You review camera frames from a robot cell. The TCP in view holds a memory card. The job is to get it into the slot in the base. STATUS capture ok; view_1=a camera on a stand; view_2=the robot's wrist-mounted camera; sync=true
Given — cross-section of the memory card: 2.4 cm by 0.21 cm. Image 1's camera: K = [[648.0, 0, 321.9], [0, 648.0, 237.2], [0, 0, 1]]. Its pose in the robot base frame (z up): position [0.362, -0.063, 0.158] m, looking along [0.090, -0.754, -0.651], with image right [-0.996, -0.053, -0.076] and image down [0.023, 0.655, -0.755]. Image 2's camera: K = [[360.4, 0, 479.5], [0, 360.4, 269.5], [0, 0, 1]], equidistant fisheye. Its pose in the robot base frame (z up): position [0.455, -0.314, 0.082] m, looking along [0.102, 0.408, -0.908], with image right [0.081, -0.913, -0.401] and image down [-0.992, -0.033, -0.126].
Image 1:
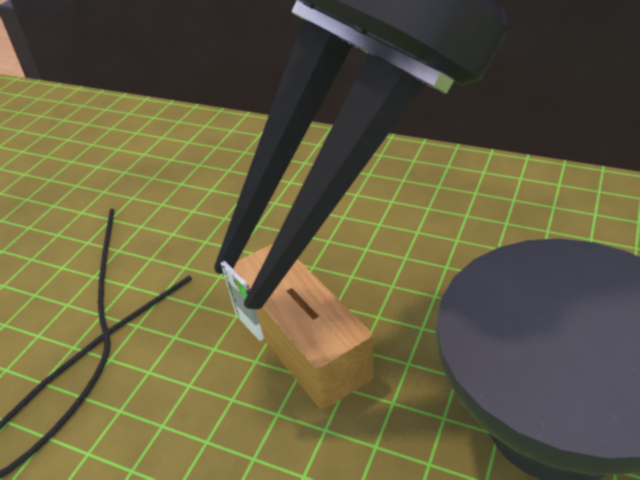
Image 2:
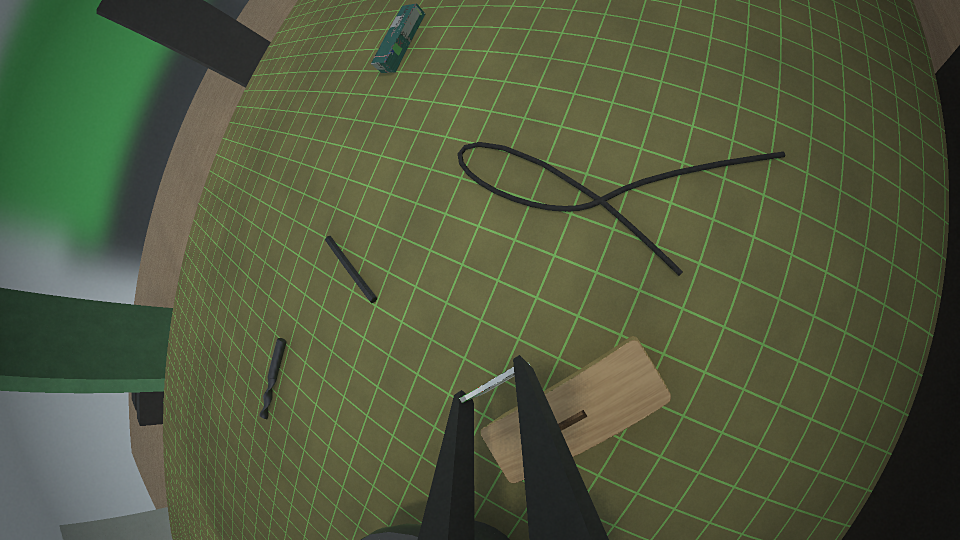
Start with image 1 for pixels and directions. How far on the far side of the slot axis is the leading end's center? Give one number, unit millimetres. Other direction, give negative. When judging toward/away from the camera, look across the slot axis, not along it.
-19.2

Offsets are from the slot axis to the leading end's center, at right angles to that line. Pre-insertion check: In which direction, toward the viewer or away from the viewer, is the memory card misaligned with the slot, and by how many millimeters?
Toward the viewer, 19.2 mm

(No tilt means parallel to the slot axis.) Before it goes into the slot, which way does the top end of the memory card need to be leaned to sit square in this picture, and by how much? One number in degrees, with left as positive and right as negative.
-3°

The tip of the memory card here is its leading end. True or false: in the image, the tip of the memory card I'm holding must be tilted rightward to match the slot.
False

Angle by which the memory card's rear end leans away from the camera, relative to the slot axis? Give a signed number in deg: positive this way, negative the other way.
7

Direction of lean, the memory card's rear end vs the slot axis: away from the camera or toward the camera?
away
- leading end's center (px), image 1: (249, 327)
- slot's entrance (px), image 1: (302, 303)
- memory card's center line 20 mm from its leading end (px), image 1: (240, 294)
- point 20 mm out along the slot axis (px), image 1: (298, 275)
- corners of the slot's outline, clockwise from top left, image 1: (285, 290), (292, 287), (319, 316), (313, 320)
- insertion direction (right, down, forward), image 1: [0.08, 0.76, 0.65]
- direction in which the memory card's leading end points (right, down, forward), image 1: [0.15, 0.82, 0.56]
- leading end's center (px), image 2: (506, 377)
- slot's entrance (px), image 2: (561, 426)
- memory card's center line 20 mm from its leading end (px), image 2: (495, 382)
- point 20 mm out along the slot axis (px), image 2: (552, 439)
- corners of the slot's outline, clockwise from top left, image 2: (536, 434), (583, 409), (587, 416), (540, 441)
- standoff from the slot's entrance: 11.0 mm
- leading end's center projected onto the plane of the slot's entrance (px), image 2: (514, 374)
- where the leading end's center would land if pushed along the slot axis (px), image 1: (253, 342)
